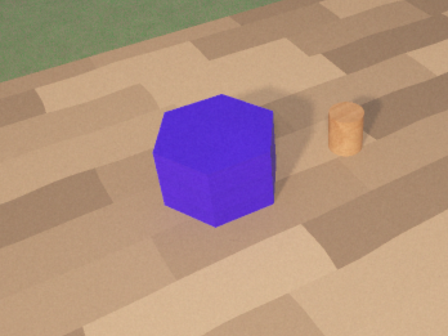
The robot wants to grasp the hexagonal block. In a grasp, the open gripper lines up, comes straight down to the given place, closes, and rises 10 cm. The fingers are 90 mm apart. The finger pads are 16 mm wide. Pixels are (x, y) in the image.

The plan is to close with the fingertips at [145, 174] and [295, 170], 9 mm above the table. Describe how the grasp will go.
It's held firmly, and lifts cleanly.
